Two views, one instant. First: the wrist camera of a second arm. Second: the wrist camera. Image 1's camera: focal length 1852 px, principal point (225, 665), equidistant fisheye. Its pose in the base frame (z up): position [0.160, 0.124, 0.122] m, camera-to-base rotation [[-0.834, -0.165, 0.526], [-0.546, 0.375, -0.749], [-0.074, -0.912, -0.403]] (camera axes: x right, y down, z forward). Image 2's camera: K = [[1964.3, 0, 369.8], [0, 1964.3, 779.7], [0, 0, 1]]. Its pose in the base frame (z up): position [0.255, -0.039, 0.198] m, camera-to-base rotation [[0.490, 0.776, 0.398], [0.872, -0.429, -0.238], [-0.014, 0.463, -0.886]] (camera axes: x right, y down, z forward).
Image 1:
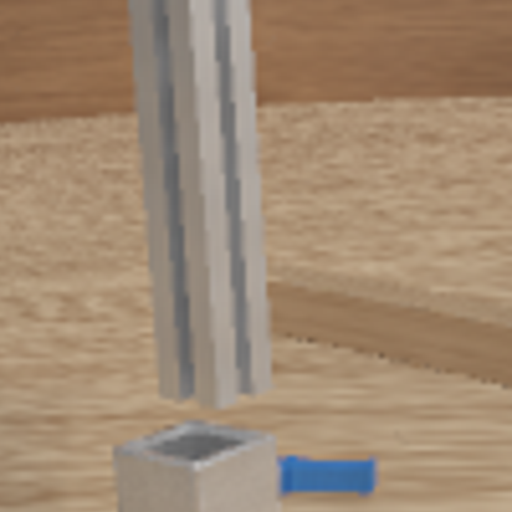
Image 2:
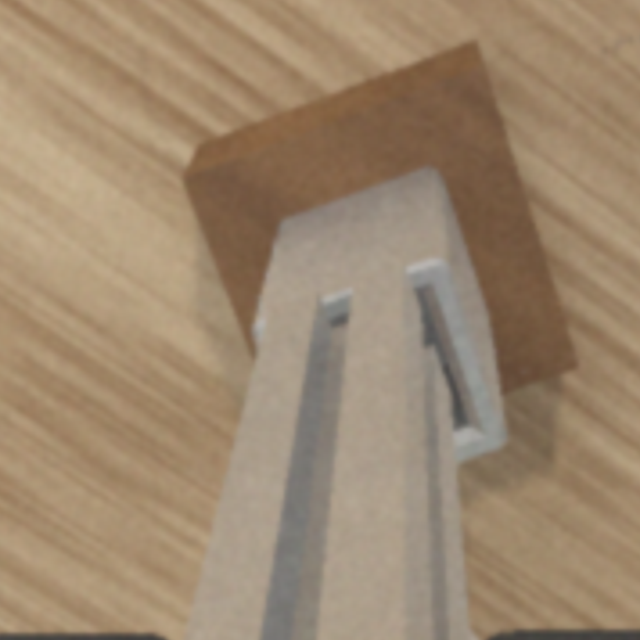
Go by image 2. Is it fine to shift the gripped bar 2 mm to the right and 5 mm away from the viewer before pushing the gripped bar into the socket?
Yes. It's already straight, so go ahead.
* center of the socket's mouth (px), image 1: (193, 440)
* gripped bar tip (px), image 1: (216, 393)
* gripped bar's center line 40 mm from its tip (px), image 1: (193, 73)
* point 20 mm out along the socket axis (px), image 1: (181, 287)
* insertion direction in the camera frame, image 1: [0.07, 0.91, 0.40]
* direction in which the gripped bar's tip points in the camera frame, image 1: [0.07, 0.91, 0.42]
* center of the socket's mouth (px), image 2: (381, 388)
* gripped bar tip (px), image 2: (360, 351)
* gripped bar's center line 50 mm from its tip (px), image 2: (340, 615)
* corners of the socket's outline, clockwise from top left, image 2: (289, 345), (424, 297), (471, 429), (339, 475)
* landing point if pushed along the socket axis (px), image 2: (362, 326)
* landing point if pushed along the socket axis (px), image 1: (220, 446)
